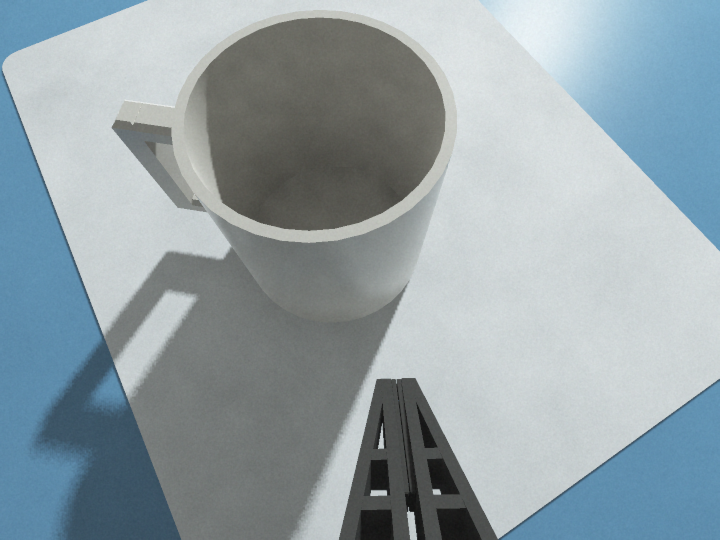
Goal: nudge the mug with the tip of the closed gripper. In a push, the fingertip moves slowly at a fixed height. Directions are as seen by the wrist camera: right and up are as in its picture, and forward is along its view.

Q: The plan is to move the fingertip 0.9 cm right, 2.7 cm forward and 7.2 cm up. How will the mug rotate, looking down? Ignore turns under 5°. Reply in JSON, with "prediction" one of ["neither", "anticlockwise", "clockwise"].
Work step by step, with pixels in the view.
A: The push goes from [395, 387] to [415, 166].
In the view, it goes mostly up.
The center of mass is at [313, 197]. Projected to the push's height, it's at [306, 164].
The push's line passes right of the center of mass.
Pushing up, right of the center of mass, turns it counterclockwise.
Answer: {"prediction": "anticlockwise"}
